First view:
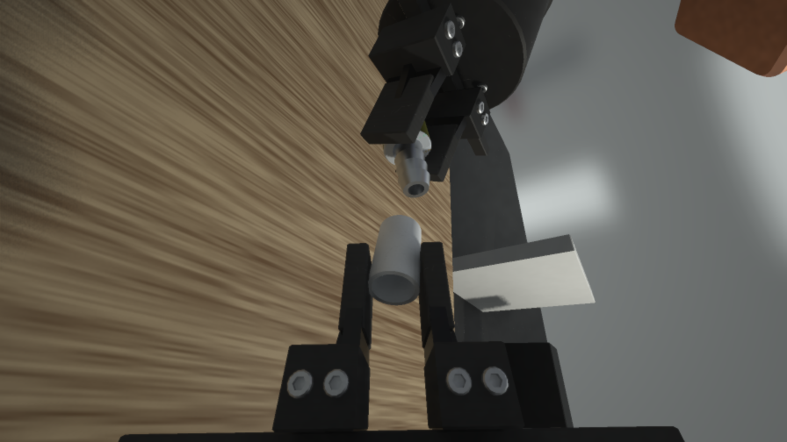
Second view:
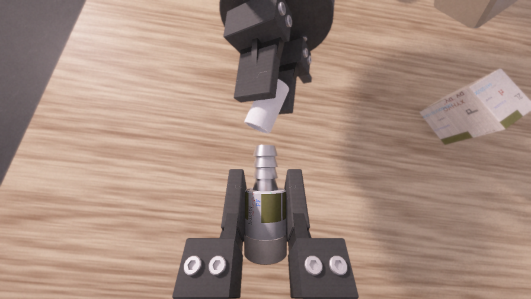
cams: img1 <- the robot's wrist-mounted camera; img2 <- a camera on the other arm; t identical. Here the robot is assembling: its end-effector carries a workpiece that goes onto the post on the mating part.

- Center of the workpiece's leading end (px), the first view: (400, 231)
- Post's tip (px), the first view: (416, 189)
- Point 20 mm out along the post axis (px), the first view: (425, 233)
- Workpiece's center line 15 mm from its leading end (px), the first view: (397, 257)
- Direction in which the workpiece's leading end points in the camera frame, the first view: [0.10, -0.60, 0.80]
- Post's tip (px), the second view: (265, 146)
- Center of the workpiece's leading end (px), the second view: (257, 128)
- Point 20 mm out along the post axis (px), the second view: (265, 108)
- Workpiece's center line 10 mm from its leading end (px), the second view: (263, 113)
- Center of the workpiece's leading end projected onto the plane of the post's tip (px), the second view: (256, 148)
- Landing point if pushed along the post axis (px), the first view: (396, 207)
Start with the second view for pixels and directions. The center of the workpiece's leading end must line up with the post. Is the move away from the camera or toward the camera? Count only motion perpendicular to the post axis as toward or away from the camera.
Toward
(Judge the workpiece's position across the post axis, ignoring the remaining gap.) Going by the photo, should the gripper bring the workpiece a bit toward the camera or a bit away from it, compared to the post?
A bit toward the camera, 12.2 mm.
